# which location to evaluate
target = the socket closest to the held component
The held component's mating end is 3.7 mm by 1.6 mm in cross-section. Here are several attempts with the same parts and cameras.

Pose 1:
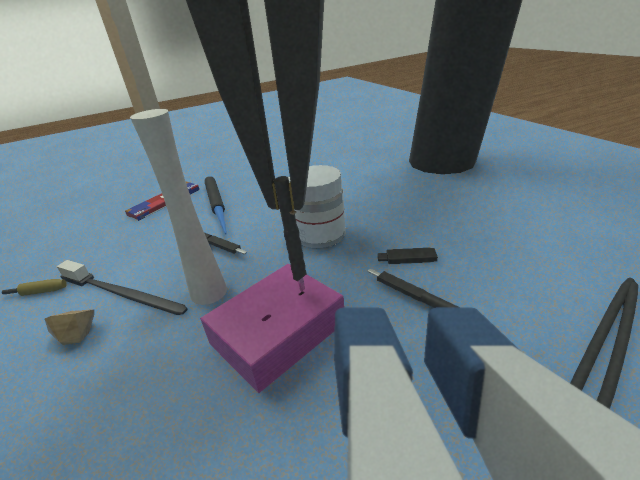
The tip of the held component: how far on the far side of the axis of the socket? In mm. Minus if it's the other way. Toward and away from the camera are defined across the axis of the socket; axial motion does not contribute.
0.6

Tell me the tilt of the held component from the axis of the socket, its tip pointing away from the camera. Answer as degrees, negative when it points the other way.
-0.6
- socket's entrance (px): (301, 293)

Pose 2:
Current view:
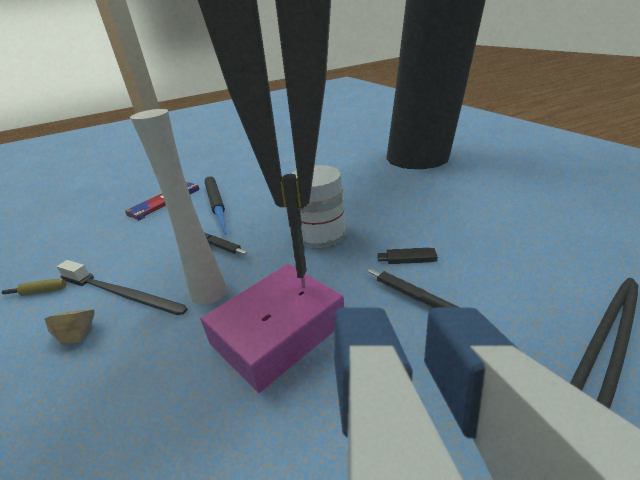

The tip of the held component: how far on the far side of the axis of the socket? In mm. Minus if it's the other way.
4.7

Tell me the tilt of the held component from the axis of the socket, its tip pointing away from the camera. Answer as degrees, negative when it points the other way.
-1.6
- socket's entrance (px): (301, 293)

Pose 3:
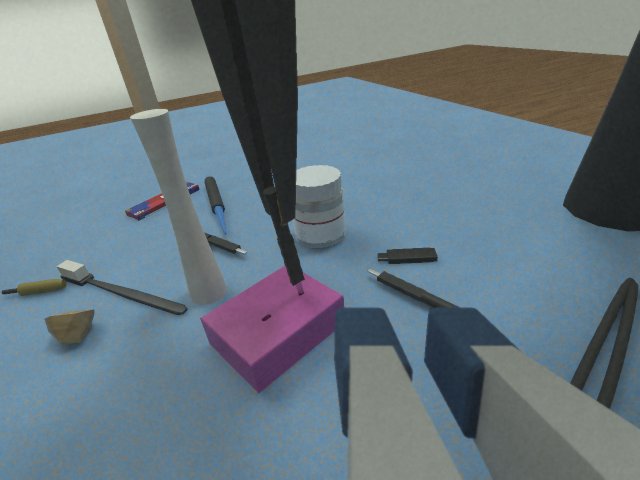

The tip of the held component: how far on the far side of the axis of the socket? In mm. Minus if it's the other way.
0.1

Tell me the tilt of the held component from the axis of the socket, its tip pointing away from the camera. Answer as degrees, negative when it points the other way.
4.4
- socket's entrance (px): (301, 293)

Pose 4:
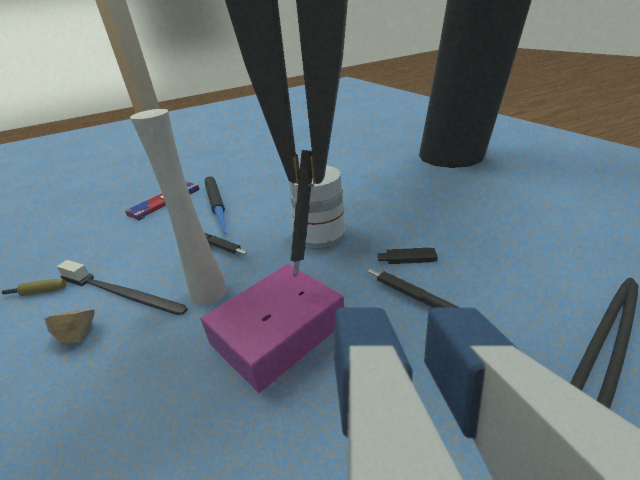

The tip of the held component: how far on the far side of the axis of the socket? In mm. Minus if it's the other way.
2.4

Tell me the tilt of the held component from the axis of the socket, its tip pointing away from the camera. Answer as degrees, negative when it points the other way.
-15.8
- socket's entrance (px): (301, 293)

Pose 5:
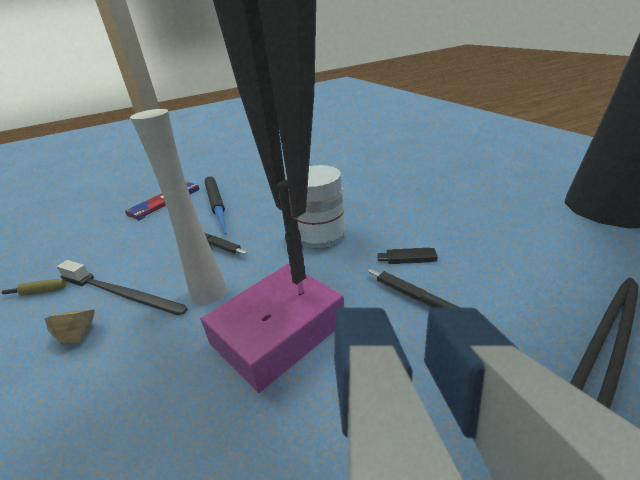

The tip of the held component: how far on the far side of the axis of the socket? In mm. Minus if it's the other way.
0.0

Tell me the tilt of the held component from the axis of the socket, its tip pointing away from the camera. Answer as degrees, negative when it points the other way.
0.0
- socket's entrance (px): (301, 293)

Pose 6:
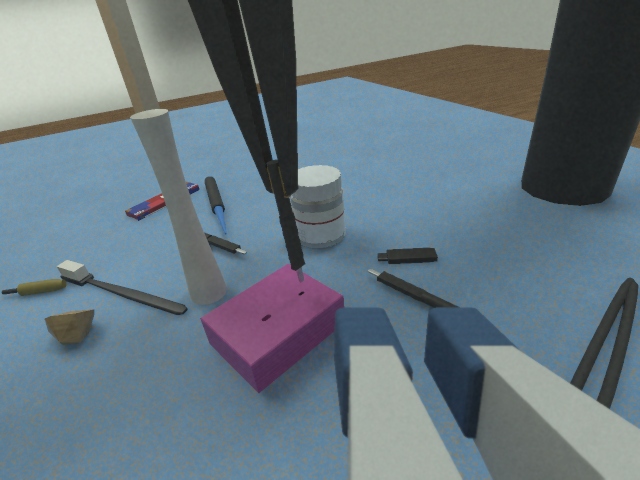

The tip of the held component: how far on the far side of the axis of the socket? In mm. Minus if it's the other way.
-0.7

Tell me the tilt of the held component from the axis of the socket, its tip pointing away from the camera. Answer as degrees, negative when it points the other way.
-5.5
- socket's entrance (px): (301, 293)

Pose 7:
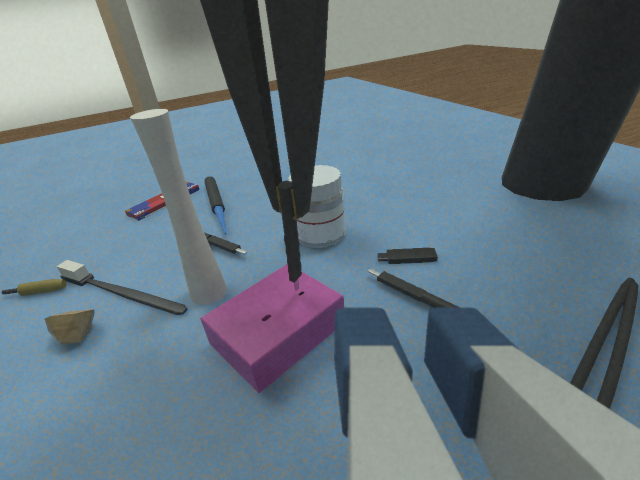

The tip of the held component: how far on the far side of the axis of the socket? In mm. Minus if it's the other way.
0.0

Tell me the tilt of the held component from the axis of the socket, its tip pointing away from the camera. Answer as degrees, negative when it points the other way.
7.0
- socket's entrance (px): (301, 293)

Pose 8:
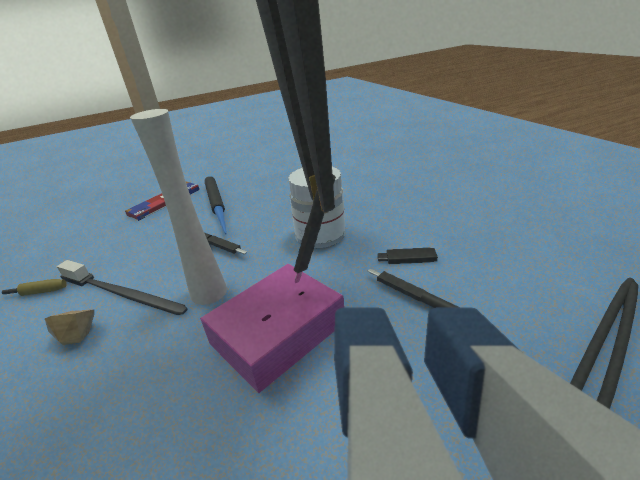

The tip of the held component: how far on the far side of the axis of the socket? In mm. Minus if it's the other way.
3.5

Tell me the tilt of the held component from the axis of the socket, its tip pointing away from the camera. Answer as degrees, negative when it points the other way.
5.9
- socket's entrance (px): (301, 293)
